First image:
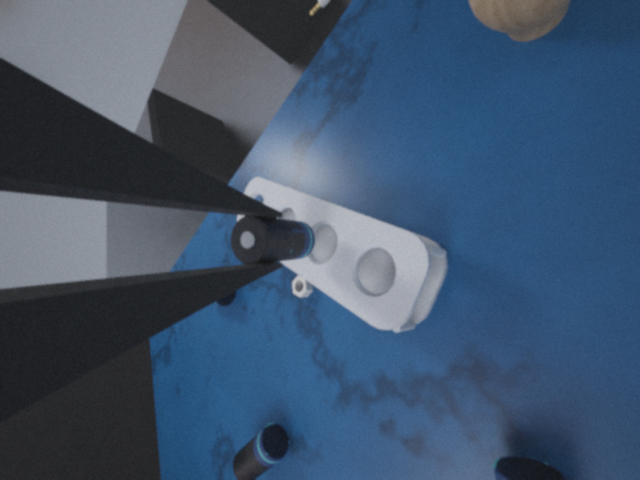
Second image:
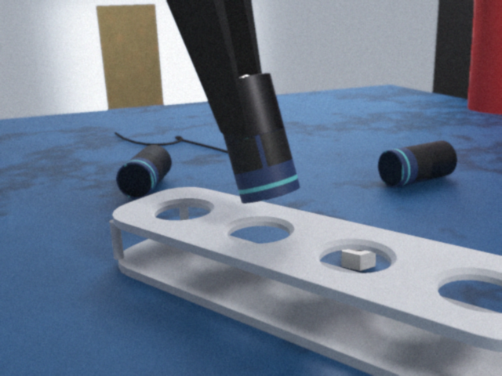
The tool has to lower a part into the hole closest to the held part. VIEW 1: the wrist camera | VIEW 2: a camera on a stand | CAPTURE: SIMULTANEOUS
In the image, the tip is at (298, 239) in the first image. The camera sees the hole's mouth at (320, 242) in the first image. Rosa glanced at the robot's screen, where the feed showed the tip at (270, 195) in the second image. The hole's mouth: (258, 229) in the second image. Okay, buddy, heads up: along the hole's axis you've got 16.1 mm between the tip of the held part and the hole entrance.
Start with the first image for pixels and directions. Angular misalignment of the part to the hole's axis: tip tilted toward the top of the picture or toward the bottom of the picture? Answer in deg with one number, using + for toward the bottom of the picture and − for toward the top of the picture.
-5.2
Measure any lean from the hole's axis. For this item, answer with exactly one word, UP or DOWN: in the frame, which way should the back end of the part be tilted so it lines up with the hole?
UP
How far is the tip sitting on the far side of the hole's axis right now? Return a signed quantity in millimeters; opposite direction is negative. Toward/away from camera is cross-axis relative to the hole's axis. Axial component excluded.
5.9
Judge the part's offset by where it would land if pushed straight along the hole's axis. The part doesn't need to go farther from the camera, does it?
No, it doesn't.
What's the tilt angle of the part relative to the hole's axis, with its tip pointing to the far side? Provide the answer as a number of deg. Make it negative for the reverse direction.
17.2
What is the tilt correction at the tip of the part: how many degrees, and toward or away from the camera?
17.2° toward the camera
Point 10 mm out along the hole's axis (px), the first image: (310, 240)
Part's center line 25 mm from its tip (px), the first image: (276, 239)
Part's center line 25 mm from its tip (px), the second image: (255, 138)
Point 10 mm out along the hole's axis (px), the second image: (257, 207)
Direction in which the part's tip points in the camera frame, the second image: [0.26, 0.96, 0.10]
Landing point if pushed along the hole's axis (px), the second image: (271, 230)
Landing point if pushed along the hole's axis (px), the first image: (314, 242)
